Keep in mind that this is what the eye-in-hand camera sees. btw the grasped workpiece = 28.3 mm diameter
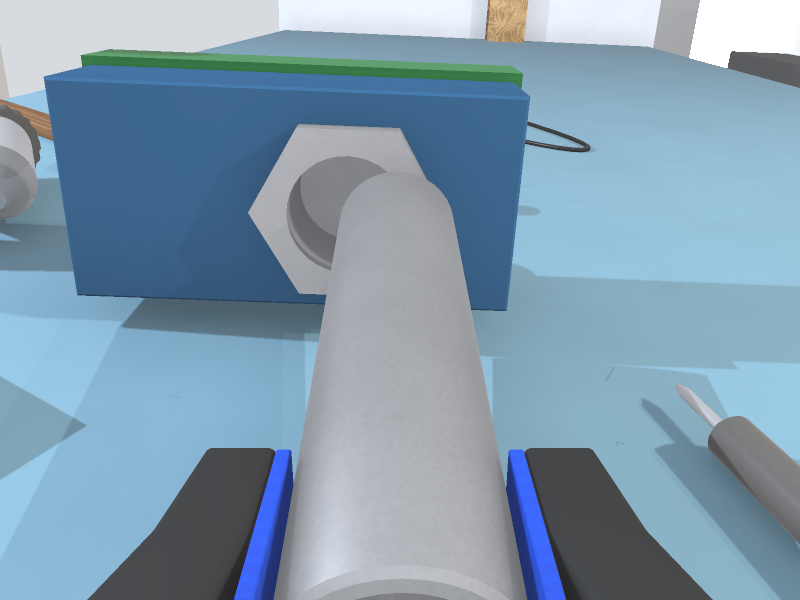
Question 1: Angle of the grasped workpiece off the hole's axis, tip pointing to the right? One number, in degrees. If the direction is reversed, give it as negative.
-1
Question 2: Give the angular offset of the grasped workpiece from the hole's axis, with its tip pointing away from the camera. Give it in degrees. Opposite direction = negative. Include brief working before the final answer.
Tip at (396, 226)
50 mm back along its center line: (397, 330)
If it were straight, that would be at (395, 309)
The difference has a component of 21.0 px further from the camera
At about 4.88 px/mm, that's 21.0 / 4.88 = 4.3 mm
Its tail end leans asin(4.3 / 50) = 5° that way, so its tip points nearer to the camera
Answer: -5
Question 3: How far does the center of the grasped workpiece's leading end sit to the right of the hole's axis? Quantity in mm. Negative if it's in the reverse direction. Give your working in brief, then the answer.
Tip at (396, 226), hole at (347, 216)
Gap along the axis ≈ 4.1 mm
Pushed straight in, it lands at (396, 221)
Its miss has a component of 49.9 px to the right
Scale that way ≈ 3.95 px/mm
Offset = 49.9 / 3.95 = 12.6 mm
Answer: 12.6
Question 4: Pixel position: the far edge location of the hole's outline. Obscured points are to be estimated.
(340, 272)
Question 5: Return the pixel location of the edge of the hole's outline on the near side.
(353, 156)
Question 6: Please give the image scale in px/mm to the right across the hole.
4.0
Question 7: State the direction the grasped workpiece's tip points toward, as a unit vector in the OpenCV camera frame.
[-0.01, -0.48, 0.88]
